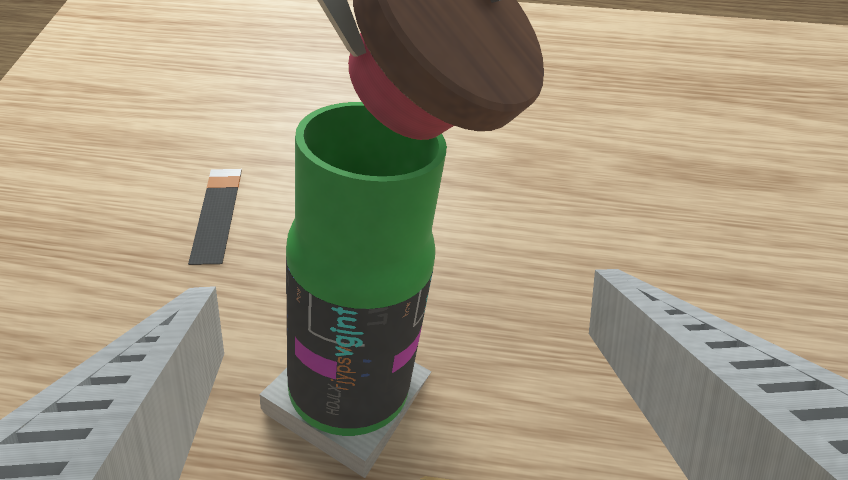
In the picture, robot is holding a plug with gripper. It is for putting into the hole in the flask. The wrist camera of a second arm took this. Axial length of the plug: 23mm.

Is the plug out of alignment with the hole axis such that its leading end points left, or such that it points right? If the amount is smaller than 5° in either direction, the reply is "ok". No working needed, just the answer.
left
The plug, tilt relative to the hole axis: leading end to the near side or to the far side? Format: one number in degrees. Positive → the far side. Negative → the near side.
19
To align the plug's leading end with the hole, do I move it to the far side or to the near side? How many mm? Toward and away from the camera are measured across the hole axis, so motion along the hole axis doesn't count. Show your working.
Leading end at [401, 87], hole at [372, 137]
Gap along the axis ≈ 11.0 mm
Pushed straight in, it lands at [396, 131]
Its miss has a component of 9.8 px to the far side
Scale that way ≈ 2.22 px/mm
Offset = 9.8 / 2.22 = 4.4 mm
Answer: near side, 4.4 mm
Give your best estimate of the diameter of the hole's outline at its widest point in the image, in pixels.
136 px
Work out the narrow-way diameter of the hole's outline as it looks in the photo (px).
69 px
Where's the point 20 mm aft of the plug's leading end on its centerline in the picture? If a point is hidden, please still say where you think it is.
[457, 27]
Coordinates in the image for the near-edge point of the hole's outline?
[367, 175]
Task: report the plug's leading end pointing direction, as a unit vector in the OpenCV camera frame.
[-0.57, 0.40, 0.72]
